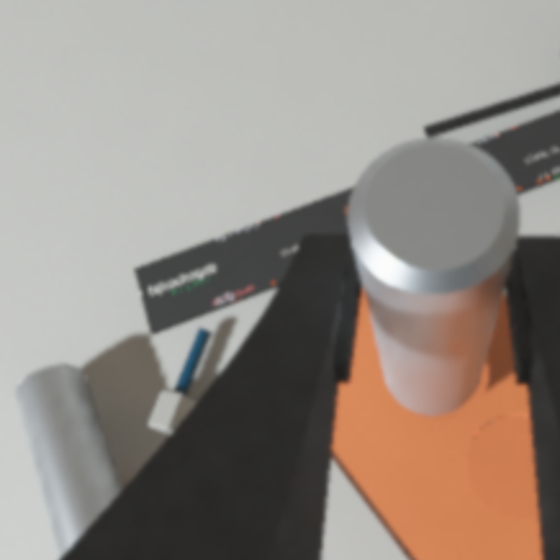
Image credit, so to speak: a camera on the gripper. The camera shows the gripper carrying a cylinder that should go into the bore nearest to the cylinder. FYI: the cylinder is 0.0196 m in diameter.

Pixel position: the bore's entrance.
(439, 370)
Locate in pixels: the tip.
(432, 368)
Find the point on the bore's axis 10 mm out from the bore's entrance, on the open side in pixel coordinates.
(440, 357)
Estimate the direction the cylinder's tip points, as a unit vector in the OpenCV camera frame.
[0.00, 0.35, 0.94]
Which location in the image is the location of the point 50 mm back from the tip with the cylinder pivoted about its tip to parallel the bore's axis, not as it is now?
(433, 285)
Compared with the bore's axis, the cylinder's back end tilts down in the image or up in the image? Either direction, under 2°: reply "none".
none
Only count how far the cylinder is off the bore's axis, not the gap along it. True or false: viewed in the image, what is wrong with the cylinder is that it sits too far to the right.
False
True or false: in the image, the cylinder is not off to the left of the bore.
False
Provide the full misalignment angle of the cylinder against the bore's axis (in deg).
0°
